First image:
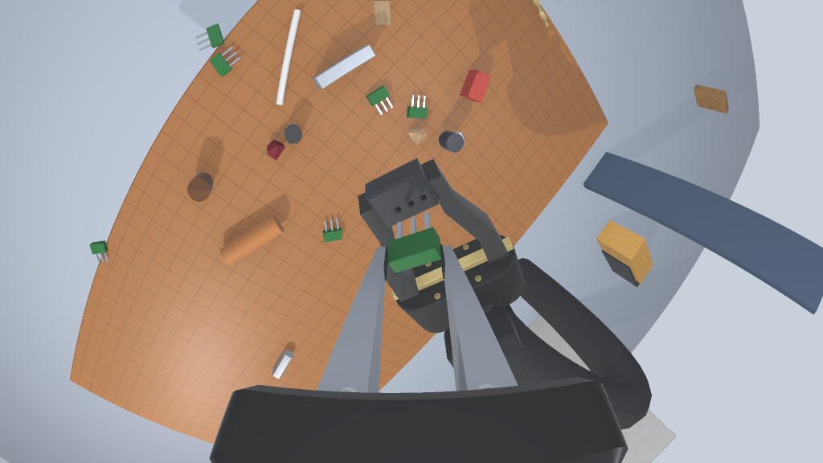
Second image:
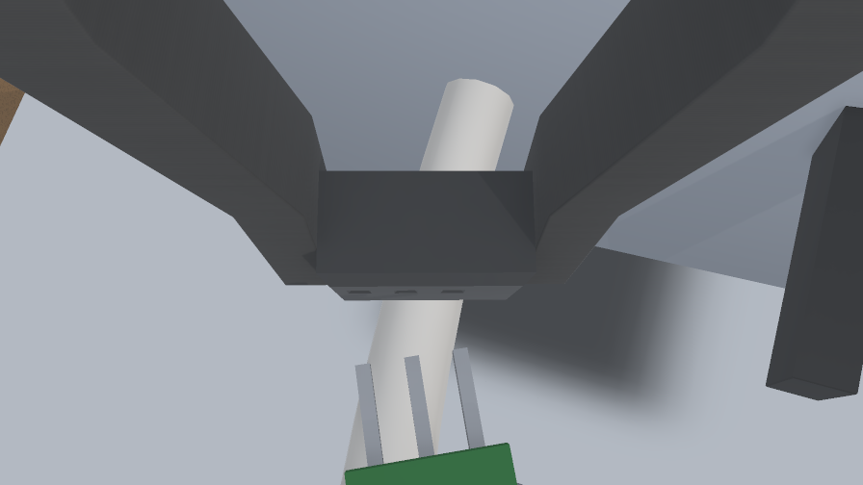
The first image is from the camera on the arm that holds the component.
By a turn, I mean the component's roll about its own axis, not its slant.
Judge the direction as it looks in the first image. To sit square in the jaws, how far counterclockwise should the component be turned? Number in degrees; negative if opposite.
-23

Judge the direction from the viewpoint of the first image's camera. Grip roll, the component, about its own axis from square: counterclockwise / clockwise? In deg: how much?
23 deg counterclockwise

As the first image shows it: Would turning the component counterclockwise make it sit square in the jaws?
No
